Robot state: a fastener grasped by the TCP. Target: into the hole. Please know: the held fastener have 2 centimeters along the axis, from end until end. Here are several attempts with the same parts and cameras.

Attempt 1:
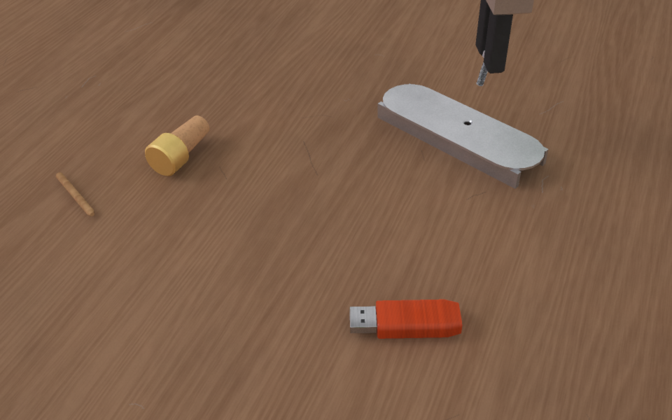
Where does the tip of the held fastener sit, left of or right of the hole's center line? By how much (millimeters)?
4 mm right
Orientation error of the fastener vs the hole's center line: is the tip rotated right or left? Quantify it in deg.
10 degrees left
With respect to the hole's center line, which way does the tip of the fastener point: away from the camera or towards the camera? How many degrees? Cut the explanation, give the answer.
2 degrees towards
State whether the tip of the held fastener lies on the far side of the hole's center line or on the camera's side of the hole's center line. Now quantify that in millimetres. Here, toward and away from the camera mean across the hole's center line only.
2 mm to the camera's side
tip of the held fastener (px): [479, 84]

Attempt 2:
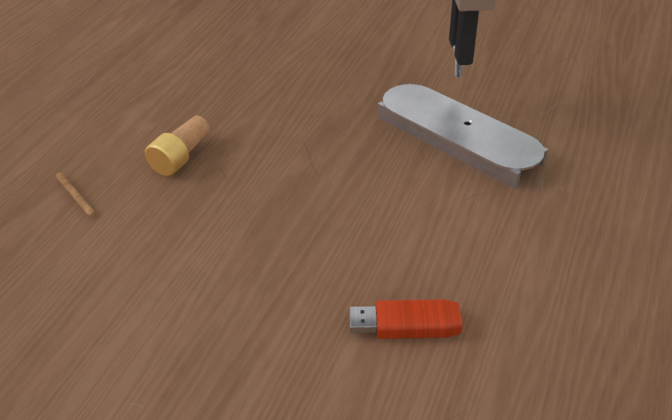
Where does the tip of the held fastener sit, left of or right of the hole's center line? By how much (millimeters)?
8 mm left
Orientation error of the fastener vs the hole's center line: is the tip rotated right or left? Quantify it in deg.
4 degrees right
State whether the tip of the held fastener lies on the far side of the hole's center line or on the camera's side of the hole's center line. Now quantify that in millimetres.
31 mm to the far side
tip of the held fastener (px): [458, 75]

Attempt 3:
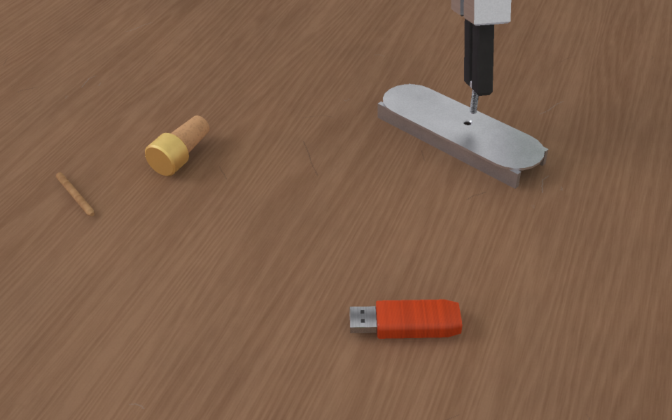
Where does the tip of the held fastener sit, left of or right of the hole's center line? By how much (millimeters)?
2 mm right
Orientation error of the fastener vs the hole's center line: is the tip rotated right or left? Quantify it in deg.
0 degrees
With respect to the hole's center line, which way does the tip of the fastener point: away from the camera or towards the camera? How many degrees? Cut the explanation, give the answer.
0 degrees
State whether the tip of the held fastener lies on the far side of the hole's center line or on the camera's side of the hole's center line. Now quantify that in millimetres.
2 mm to the camera's side
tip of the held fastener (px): [473, 112]

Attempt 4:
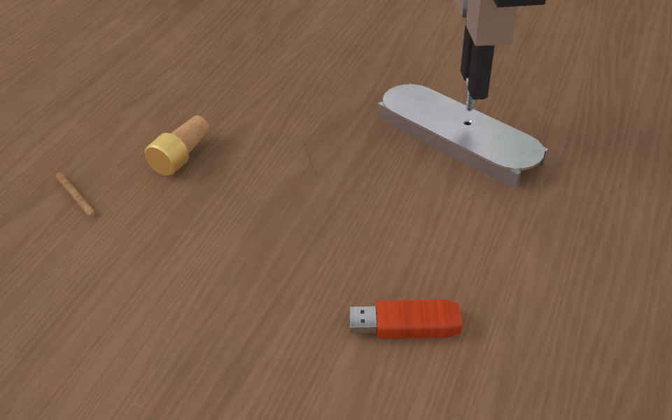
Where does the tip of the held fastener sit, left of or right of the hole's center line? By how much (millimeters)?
0 mm
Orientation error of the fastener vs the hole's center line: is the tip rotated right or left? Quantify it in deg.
0 degrees
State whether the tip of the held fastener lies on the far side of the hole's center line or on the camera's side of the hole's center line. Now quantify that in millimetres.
0 mm
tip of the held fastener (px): [469, 109]

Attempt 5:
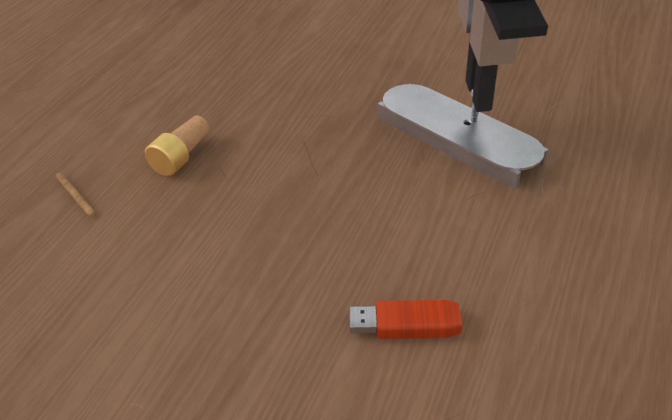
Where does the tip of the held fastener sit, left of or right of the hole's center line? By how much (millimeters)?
3 mm right
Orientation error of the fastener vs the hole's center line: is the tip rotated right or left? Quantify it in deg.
1 degree left
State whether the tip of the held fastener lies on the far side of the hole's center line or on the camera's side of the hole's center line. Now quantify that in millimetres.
1 mm to the far side
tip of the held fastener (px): [473, 121]

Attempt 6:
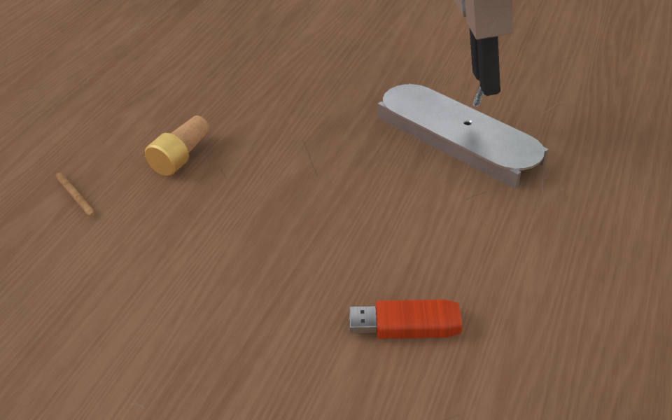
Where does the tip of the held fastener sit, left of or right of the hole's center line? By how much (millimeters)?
3 mm right
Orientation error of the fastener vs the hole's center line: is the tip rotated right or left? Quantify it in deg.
13 degrees left
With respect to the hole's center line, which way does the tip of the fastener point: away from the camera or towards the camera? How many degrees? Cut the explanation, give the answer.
3 degrees away
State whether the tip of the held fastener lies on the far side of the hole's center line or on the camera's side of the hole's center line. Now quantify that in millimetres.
4 mm to the far side
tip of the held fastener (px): [475, 104]

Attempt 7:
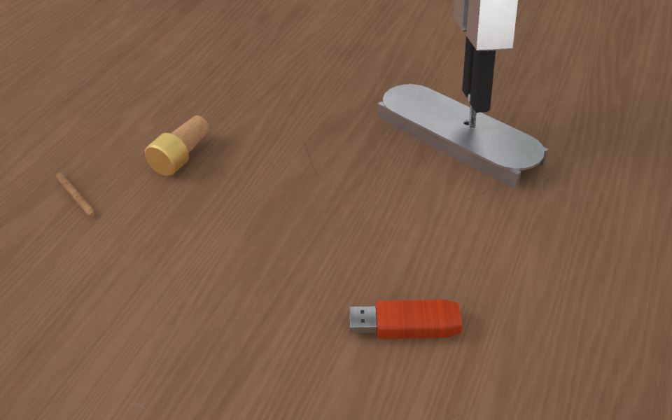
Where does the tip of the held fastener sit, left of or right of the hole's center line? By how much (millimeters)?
3 mm right
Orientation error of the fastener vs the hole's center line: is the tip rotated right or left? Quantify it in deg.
2 degrees right
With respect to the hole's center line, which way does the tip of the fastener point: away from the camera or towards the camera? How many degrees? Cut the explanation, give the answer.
10 degrees towards
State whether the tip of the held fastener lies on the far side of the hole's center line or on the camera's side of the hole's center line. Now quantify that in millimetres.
5 mm to the camera's side
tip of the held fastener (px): [471, 127]

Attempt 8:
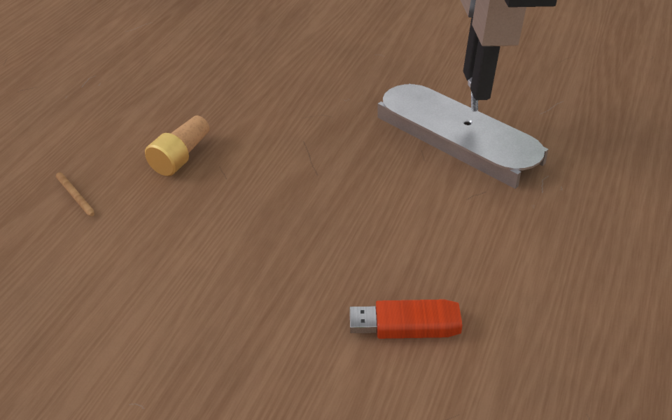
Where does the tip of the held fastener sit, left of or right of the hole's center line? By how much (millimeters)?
3 mm right
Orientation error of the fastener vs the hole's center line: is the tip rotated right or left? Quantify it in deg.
6 degrees right
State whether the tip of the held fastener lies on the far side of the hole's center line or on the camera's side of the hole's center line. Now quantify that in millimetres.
1 mm to the far side
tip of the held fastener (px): [474, 109]
